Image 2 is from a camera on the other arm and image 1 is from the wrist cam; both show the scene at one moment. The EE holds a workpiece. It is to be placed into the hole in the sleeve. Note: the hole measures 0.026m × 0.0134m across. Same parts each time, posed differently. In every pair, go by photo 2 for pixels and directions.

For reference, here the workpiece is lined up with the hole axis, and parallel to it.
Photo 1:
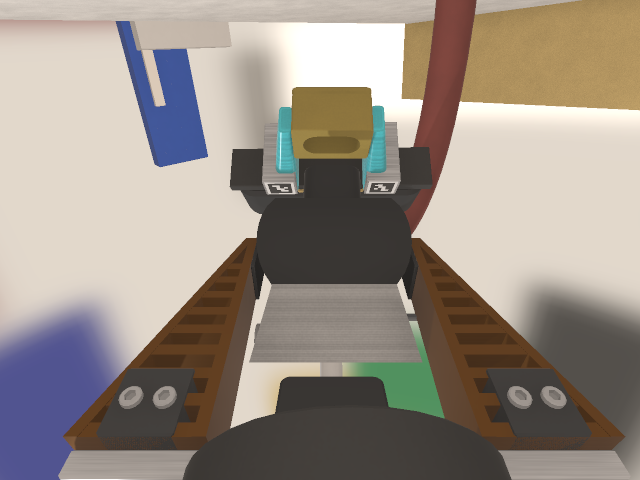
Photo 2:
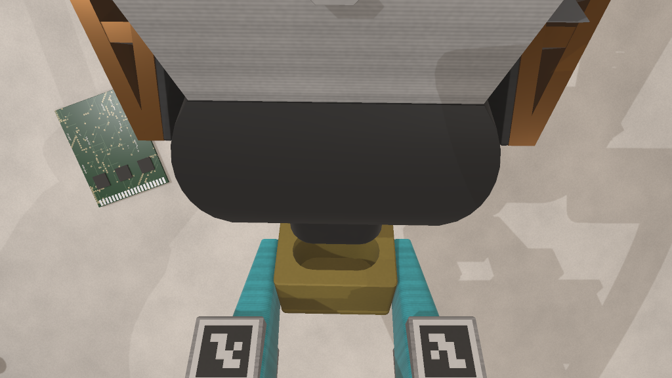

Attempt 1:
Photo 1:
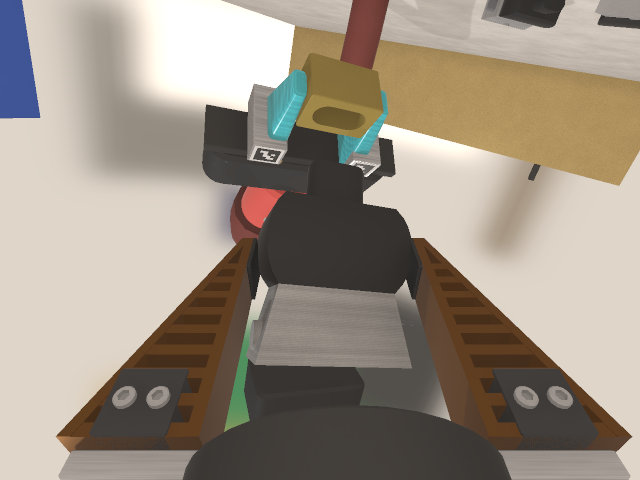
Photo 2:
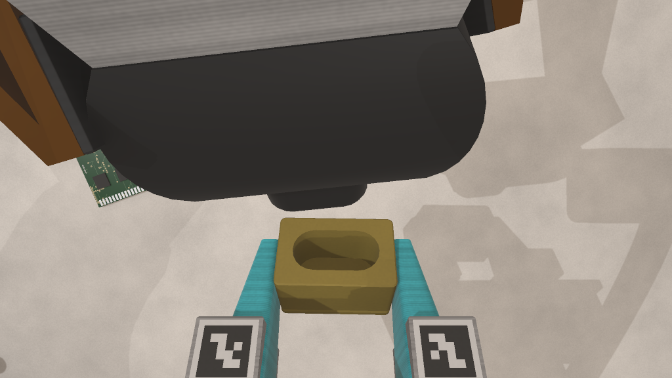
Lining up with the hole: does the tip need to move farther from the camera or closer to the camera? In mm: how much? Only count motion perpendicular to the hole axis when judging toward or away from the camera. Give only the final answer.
Closer, 2.1 mm
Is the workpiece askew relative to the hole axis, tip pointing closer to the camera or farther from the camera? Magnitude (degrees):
Farther, 7°
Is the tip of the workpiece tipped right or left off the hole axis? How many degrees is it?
Right, 5°
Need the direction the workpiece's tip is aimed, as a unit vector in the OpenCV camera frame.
[0.08, 0.50, 0.86]
